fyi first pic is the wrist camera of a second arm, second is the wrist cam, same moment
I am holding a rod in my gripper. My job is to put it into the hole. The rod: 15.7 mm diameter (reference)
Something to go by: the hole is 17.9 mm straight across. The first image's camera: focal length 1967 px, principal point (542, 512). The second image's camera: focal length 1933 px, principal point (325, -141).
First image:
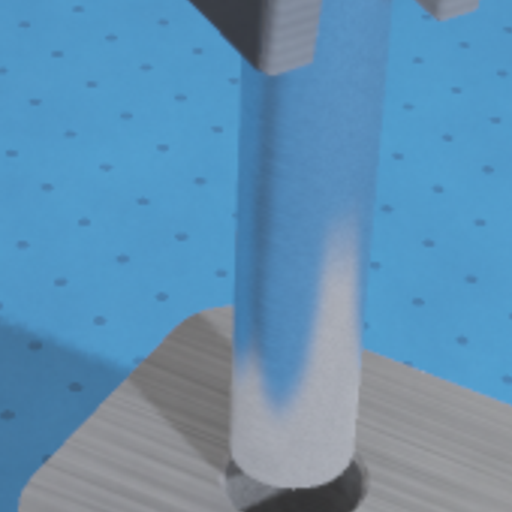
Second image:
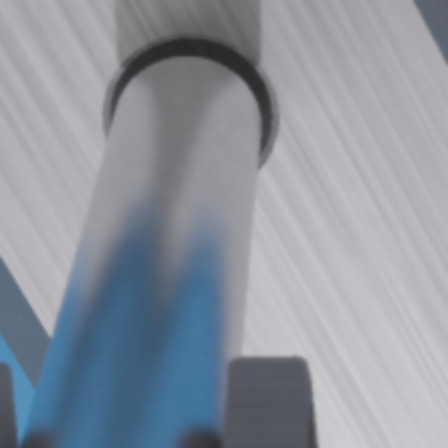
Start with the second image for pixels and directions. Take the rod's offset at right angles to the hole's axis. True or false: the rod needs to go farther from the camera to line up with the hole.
True
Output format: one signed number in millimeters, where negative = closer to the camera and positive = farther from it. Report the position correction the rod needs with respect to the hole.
0.9
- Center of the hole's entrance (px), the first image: (294, 476)
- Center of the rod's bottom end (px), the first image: (291, 445)
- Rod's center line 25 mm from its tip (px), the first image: (300, 291)
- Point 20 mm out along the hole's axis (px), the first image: (301, 358)
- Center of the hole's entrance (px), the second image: (190, 117)
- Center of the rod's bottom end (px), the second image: (187, 126)
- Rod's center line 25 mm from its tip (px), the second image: (169, 225)
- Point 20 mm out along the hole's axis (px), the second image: (177, 192)
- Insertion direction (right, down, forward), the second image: [0.00, -0.24, 0.97]
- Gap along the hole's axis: 4.7 mm
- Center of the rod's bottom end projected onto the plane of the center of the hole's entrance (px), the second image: (190, 109)
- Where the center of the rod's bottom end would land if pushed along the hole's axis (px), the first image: (290, 472)
